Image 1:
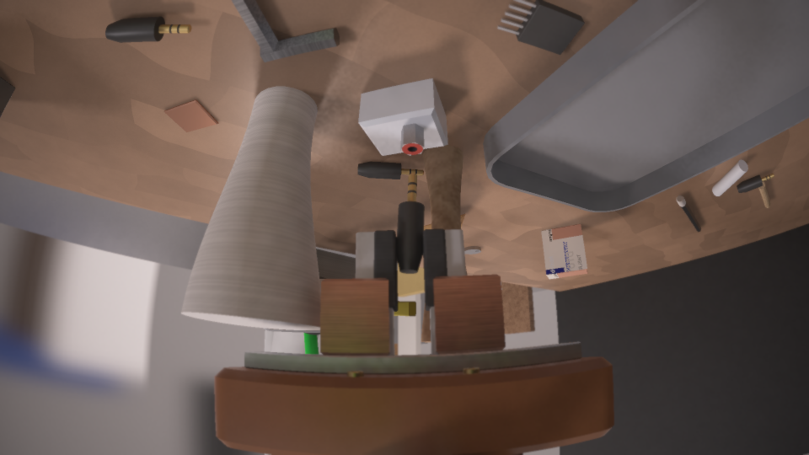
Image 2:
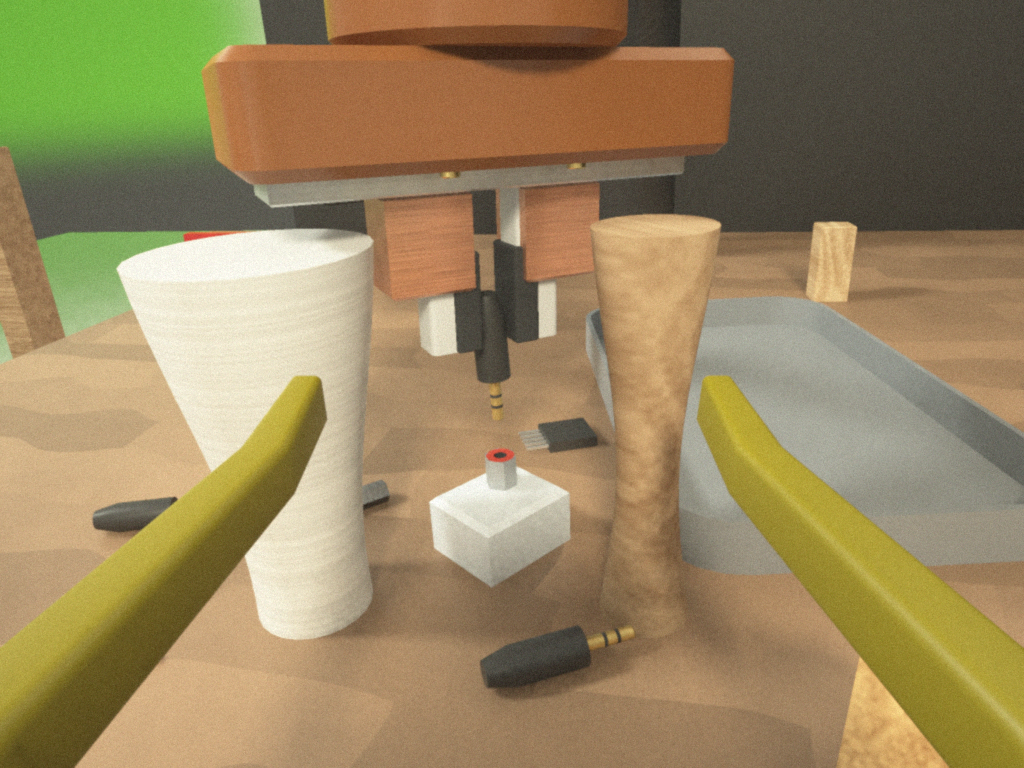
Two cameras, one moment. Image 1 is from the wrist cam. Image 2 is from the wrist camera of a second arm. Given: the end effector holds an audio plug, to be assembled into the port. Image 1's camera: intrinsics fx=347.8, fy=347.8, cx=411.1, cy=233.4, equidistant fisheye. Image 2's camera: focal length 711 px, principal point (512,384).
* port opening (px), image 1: (412,149)
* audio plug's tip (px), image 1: (412,174)
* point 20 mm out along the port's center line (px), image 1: (412,191)
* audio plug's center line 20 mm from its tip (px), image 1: (410,221)
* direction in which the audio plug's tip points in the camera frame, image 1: [0.04, -0.94, 0.34]
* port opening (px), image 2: (500,455)
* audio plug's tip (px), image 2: (498,418)
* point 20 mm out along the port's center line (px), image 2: (496,396)
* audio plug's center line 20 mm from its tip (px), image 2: (492,357)
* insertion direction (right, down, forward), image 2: [0.05, 0.92, 0.38]
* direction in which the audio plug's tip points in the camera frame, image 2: [0.09, 0.92, 0.39]
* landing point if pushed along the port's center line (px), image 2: (500,455)
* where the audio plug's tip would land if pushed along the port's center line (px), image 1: (412,149)
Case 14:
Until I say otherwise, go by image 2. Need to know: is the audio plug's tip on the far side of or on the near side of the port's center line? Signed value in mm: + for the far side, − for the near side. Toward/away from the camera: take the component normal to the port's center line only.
+0.1
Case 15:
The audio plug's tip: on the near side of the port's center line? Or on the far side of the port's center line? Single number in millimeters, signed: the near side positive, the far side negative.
-0.1
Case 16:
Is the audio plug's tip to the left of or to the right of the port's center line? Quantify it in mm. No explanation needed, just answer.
0.1 mm right
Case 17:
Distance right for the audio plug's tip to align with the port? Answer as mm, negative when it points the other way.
-0.1
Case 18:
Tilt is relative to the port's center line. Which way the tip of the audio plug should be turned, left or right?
It should be turned to the left.
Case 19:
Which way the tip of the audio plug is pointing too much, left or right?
It points too much to the right.
